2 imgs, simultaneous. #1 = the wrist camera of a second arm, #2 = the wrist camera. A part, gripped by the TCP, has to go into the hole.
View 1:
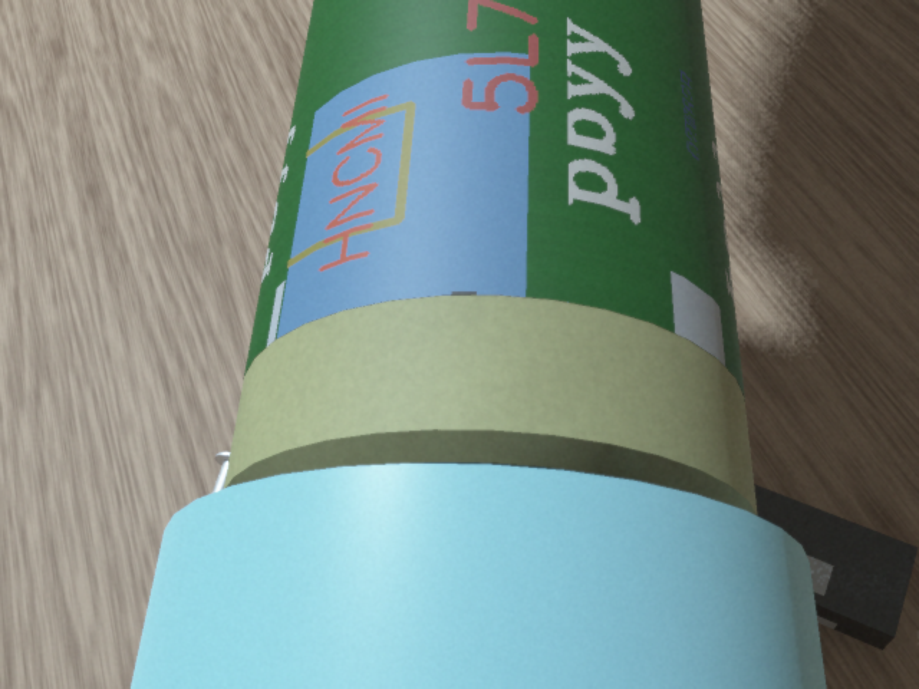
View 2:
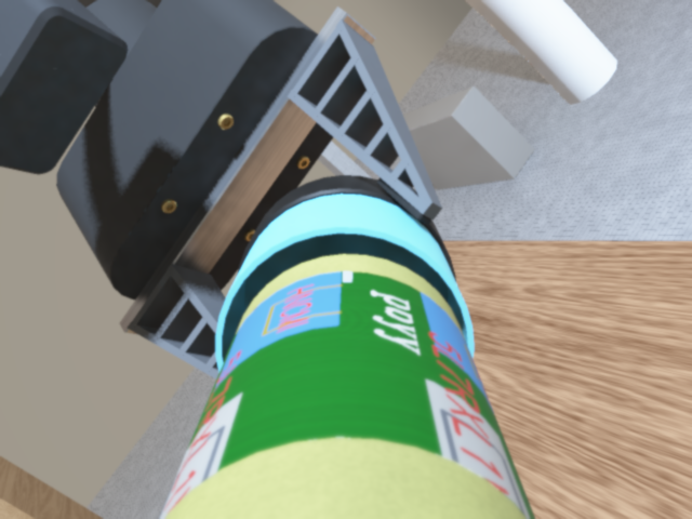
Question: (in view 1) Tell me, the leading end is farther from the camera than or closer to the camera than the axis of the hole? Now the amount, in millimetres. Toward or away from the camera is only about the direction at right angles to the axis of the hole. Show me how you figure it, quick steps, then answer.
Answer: View 1: leading end at (485, 551), hole at (481, 575)
View 2: leading end at (349, 362), hole at (344, 352)
Let g be the gap along the axis, d the offset away from view 1's camera, and s the offset to the right in view 1
s ≈ 0.3 mm
In view 1 it looks 2.5 mm out along the axis: 0.97 g - 0.24 d = 2.5
In view 2 it looks 1.2 mm across the axis (right is positive): 0.81 d - 0.59 s = 1.2
Solving: g = 3.0 mm, d = 1.7 mm
Final answer: Farther, 1.7 mm
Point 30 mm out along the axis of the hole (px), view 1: (491, 323)
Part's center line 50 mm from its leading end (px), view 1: (499, 179)
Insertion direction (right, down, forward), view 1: [-0.05, 0.88, -0.48]
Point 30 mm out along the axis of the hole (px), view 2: (342, 414)
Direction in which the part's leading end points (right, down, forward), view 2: [0.01, -0.29, 0.96]
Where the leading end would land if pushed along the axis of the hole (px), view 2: (349, 357)
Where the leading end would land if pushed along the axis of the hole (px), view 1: (484, 579)
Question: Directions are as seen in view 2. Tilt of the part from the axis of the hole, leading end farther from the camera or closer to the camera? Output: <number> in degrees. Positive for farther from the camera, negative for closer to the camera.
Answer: 0
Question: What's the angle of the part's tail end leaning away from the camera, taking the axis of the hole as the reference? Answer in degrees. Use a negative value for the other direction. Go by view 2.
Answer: 0
